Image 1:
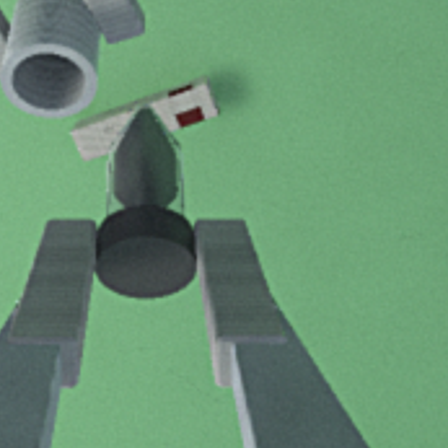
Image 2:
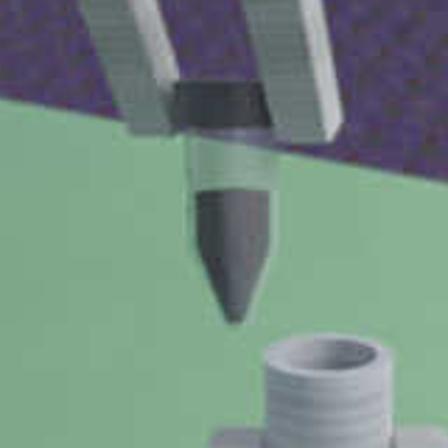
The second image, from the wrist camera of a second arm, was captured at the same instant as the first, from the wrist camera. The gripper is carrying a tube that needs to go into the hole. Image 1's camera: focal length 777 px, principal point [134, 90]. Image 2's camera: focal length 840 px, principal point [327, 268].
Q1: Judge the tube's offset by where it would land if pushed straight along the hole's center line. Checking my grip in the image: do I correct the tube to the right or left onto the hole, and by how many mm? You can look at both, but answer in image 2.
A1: Right, 15.2 mm
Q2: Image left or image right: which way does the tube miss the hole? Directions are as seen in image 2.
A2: Image left
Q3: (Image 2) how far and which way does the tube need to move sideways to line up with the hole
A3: 15.2 mm right
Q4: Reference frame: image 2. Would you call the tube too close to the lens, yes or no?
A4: No
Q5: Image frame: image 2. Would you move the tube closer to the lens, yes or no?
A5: Yes
